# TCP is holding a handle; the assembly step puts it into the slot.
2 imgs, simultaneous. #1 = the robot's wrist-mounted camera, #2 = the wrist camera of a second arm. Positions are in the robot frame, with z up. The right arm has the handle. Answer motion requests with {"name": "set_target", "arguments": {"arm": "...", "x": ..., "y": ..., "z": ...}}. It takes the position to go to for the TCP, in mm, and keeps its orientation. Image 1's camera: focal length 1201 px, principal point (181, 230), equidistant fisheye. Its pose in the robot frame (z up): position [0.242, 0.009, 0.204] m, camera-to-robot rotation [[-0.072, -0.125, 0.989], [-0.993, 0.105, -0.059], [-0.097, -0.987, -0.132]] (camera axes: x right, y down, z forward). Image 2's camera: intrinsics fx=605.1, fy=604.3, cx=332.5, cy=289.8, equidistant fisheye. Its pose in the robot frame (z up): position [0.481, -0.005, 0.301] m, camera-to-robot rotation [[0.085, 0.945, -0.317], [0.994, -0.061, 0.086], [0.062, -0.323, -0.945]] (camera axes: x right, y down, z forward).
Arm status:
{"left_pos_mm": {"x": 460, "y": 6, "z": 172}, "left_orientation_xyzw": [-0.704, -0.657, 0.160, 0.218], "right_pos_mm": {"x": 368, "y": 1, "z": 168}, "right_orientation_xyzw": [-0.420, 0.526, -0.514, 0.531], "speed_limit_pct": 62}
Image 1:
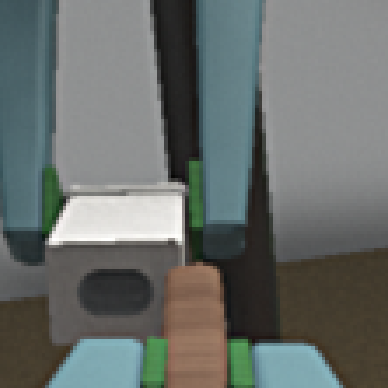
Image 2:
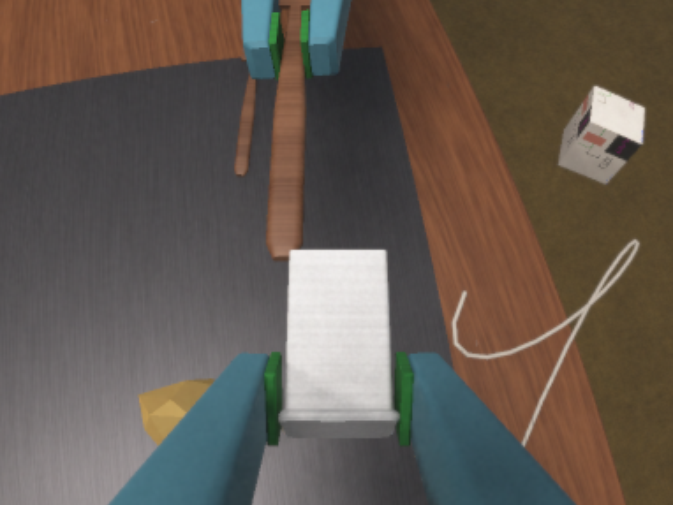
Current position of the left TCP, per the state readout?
{"x": 460, "y": 6, "z": 172}
